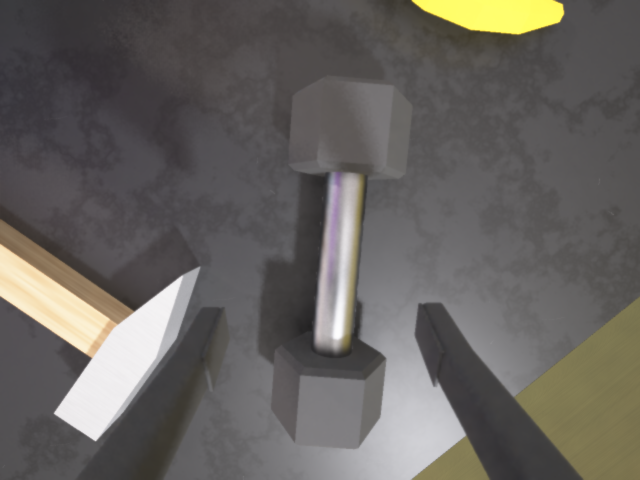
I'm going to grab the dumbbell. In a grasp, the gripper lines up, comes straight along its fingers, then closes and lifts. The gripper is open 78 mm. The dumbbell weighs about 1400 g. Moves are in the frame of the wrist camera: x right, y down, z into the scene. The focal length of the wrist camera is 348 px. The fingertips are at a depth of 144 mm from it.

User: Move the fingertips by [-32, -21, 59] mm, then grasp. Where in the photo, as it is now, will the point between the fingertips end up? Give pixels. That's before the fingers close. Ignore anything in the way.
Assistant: [265, 261]

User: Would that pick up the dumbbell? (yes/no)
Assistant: no

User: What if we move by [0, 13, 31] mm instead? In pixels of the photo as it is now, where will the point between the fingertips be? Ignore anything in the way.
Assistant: [321, 333]

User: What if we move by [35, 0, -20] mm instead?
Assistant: [419, 334]

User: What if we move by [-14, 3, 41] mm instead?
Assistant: [295, 309]

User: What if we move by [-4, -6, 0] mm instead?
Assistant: [312, 306]
